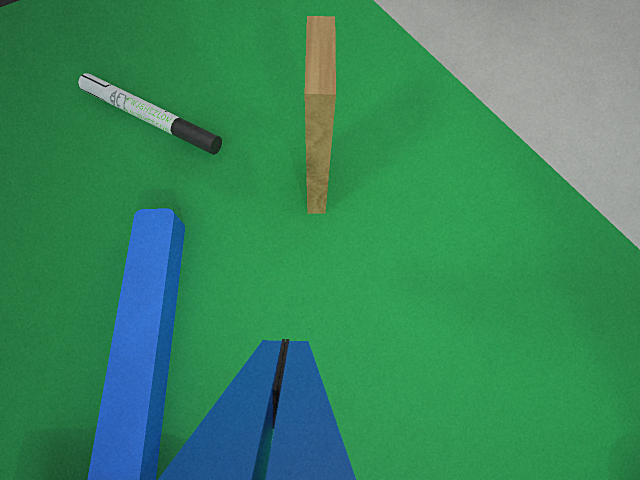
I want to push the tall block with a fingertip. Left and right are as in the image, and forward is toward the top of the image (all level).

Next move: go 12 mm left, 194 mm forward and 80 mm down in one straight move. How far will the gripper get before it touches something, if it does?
About 132 mm
